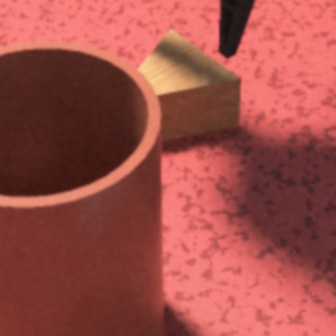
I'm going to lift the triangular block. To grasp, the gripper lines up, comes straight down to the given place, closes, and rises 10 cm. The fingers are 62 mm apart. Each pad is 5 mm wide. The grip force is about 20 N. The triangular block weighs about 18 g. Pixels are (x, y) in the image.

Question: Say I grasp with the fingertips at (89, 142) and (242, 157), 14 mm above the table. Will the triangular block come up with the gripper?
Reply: No.
